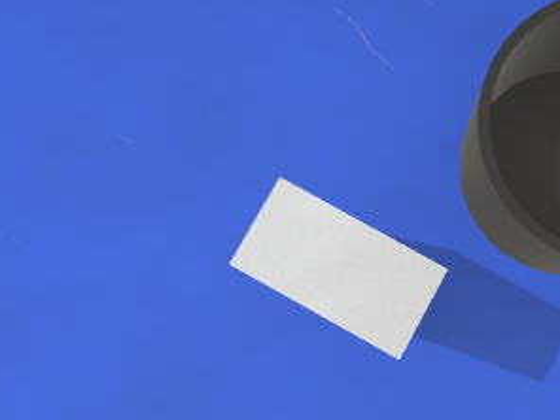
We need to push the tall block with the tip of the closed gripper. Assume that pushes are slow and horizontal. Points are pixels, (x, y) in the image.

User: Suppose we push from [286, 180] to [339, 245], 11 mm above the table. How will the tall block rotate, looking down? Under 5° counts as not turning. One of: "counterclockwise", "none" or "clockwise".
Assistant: none
